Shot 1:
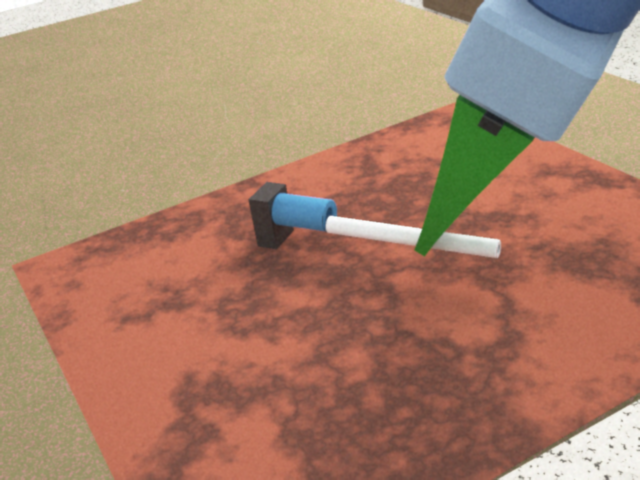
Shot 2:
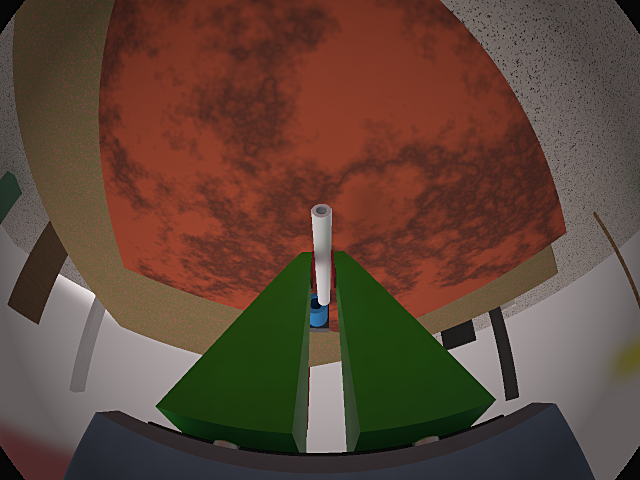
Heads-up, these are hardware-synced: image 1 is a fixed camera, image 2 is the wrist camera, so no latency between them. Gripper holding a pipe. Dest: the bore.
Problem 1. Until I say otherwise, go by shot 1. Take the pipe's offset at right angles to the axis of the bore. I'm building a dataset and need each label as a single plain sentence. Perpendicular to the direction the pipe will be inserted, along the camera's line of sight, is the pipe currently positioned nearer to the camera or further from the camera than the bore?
It is positioned nearer to the camera.
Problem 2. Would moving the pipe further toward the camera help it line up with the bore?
No
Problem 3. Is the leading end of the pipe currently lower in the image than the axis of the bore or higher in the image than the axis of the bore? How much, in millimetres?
lower, 5 mm
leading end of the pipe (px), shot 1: [329, 224]
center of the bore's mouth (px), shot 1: [330, 216]
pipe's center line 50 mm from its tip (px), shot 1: [411, 236]
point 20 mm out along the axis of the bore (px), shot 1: [361, 220]
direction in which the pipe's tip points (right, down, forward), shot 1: [-0.89, -0.13, 0.44]
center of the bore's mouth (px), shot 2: [315, 303]
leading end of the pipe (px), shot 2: [324, 300]
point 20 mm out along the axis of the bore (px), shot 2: [314, 292]
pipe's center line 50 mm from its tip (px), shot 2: [323, 266]
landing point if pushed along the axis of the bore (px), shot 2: [324, 301]
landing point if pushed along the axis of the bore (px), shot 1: [325, 223]
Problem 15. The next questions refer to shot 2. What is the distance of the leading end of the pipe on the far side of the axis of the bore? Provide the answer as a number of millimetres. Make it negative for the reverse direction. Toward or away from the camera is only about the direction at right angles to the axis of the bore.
1
